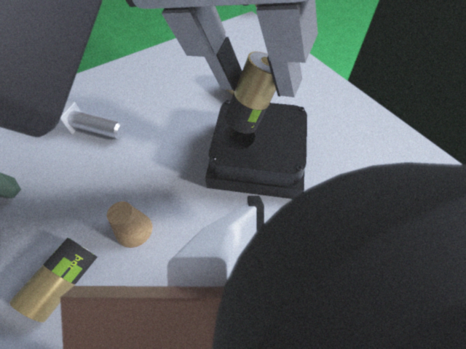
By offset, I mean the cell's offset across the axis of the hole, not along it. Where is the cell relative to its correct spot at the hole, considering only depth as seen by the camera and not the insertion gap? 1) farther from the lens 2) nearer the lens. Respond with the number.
2
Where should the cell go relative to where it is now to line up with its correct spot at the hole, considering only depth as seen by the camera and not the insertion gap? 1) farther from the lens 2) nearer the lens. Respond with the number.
1
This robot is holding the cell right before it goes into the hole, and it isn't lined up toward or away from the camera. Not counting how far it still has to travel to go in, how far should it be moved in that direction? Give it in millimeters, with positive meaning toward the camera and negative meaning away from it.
-5.4 mm
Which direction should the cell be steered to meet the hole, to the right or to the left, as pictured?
It should be steered to the left.
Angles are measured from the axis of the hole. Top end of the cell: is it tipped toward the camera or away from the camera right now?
away
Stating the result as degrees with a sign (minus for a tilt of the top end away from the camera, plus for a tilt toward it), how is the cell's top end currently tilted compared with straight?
-7°
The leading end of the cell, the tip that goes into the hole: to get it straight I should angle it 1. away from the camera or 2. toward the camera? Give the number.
1
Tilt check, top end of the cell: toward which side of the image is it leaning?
Right
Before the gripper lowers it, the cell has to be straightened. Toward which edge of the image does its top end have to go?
Left
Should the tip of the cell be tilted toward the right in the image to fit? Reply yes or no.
yes
